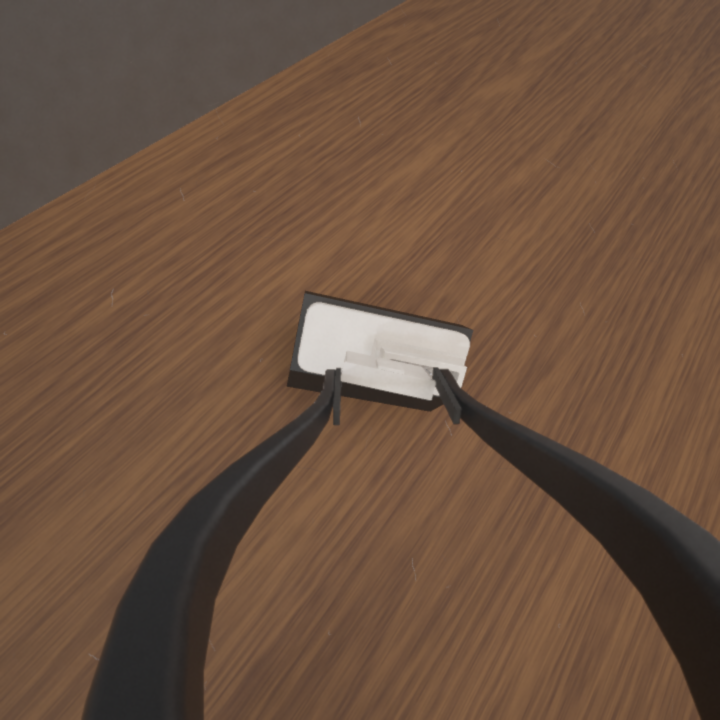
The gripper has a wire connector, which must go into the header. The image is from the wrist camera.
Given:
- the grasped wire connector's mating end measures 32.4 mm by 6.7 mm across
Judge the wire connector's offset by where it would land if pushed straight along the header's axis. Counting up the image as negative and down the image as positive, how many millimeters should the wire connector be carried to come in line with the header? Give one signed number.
+6.3 mm
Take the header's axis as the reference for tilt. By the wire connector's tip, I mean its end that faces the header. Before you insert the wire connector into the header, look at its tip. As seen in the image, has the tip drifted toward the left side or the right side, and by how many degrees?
The right side, 5 degrees
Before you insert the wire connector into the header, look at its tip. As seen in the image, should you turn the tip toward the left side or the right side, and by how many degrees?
The left side, 5 degrees
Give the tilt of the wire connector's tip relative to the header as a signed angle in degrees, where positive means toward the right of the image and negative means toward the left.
+5°
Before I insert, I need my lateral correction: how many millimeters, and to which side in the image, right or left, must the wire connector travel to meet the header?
19.8 mm, right
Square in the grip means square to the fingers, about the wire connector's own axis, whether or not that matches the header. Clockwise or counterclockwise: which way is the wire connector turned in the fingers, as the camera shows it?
clockwise
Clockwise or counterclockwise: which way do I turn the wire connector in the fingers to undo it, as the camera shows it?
counterclockwise
